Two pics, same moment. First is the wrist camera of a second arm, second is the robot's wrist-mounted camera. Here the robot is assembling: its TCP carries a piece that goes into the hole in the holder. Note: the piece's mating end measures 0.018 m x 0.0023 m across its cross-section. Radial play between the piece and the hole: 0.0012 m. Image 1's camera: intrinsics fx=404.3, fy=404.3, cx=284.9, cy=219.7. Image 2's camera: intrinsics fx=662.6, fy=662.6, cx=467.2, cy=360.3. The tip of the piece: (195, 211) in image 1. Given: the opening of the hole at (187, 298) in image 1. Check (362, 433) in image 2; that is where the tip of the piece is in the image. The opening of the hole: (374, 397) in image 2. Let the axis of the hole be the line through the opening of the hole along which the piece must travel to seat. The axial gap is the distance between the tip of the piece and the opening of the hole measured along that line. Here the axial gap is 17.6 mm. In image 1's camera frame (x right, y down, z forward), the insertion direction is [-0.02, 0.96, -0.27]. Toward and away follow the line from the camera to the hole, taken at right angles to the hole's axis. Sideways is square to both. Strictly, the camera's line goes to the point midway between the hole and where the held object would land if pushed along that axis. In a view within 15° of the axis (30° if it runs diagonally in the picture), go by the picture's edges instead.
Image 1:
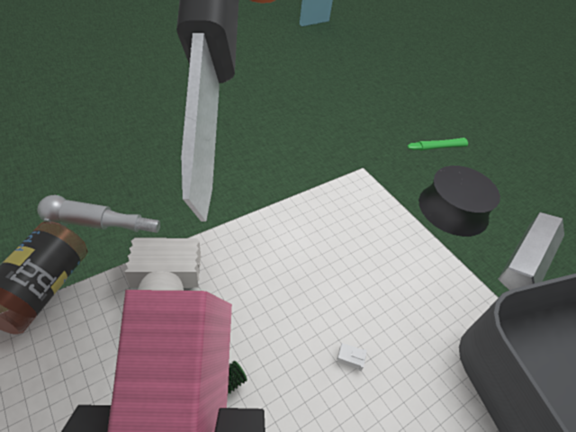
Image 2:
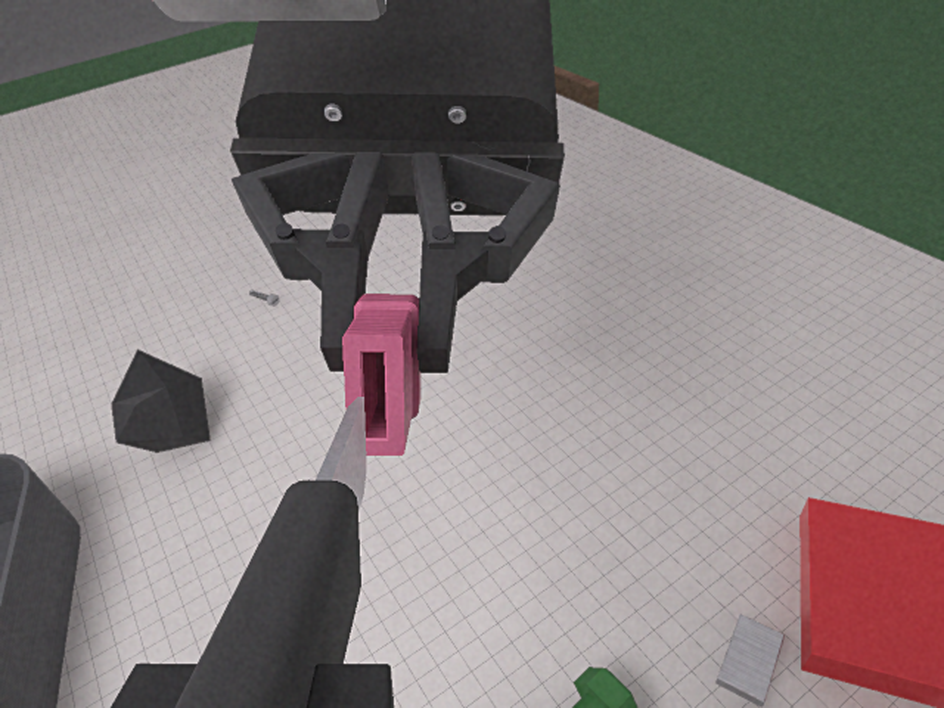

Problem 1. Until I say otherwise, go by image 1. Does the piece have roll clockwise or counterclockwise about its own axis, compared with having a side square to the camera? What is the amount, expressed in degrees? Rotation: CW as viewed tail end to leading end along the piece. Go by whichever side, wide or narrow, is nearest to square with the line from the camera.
clockwise, 15°
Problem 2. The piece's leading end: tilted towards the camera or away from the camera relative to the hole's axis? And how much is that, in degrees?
0°
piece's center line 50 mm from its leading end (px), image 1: (211, 10)
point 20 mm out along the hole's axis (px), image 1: (195, 199)
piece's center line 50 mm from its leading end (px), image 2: (303, 601)
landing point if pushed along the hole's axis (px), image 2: (374, 399)
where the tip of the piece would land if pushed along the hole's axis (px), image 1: (188, 298)
